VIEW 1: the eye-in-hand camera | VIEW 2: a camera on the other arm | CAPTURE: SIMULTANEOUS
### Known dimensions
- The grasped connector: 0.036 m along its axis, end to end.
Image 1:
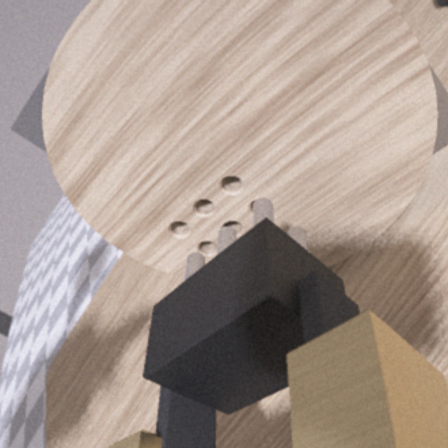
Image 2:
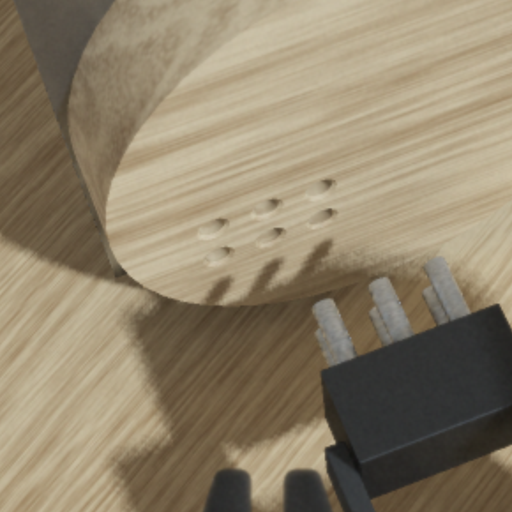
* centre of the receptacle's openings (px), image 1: (218, 219)
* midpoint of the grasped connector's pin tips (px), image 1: (245, 246)
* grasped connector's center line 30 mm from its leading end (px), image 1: (245, 343)
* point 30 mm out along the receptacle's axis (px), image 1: (214, 289)
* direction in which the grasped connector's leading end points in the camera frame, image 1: [-0.01, -0.79, 0.61]
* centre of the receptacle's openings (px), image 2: (268, 224)
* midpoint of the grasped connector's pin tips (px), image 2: (378, 297)
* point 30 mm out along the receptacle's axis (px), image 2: (320, 342)
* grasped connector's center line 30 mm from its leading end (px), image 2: (436, 424)
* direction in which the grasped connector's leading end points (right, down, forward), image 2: [-0.35, -0.86, 0.36]
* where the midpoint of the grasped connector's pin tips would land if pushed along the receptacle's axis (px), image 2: (331, 194)
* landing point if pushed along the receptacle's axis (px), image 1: (245, 187)
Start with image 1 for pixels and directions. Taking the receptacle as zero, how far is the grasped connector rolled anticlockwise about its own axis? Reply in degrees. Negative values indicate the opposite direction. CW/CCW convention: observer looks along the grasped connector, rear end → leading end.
+1
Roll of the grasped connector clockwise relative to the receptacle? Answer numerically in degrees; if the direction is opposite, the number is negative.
-1
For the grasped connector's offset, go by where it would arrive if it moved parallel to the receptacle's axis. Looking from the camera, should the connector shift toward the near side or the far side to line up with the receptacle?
Far side
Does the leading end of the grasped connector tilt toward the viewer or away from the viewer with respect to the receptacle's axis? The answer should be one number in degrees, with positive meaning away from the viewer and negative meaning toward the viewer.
0
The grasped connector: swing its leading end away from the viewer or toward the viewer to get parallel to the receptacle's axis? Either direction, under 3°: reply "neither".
neither
